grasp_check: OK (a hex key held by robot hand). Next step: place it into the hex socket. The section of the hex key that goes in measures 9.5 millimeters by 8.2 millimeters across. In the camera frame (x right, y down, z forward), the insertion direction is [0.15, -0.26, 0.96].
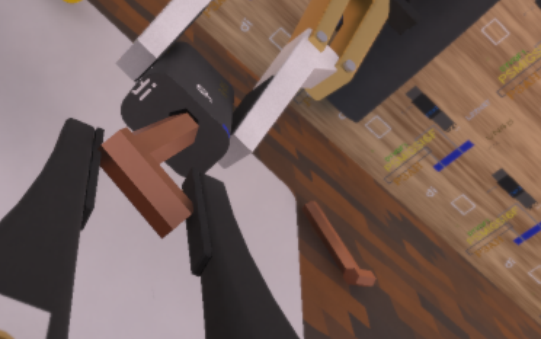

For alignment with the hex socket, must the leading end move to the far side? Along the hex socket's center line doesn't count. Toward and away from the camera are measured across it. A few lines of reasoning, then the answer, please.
Leading end at (182, 129), hex socket at (181, 124)
Gap along the axis ≈ 10.3 mm
Pushed straight in, it lands at (186, 119)
Its miss has a component of 6.3 px to the near side
Scale that way ≈ 3.37 px/mm
Offset = 6.3 / 3.37 = 1.9 mm
=> yes
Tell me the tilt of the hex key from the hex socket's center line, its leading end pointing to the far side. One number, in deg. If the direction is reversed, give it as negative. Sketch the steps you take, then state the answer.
Leading end at (182, 129)
50 mm back along its center line: (121, 160)
If it were straight, that would be at (158, 196)
The difference has a component of 19.5 px to the near side
At about 4.67 px/mm, that's 19.5 / 4.67 = 4.2 mm
Its rear end leans asin(4.2 / 50) = 5° that way, so its leading end points to the far side
=> 5
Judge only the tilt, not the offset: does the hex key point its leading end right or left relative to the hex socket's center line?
right
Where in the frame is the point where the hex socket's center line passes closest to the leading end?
(178, 134)
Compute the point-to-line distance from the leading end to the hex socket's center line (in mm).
2.0
